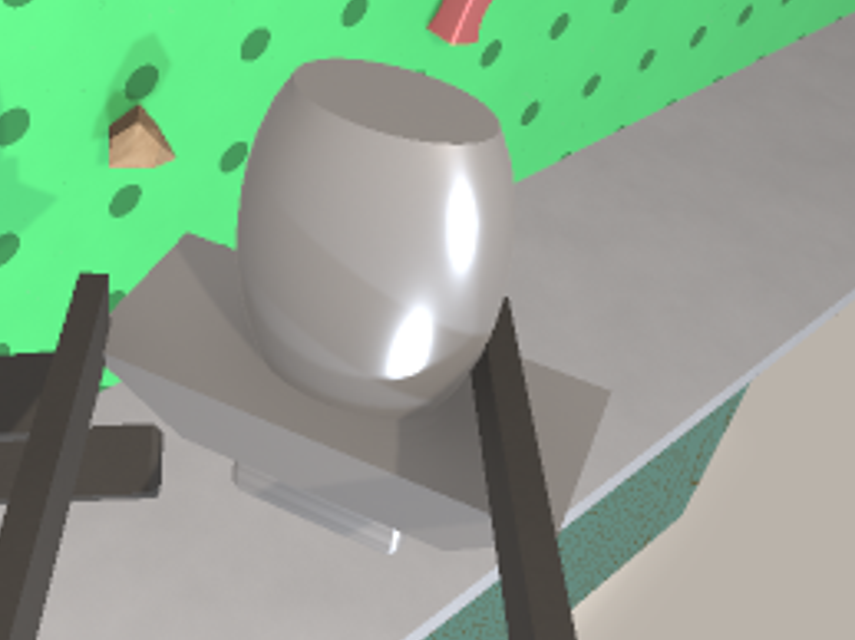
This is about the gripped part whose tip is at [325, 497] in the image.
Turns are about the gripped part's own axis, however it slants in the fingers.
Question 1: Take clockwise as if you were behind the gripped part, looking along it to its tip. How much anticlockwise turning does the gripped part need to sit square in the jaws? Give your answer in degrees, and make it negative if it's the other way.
+23
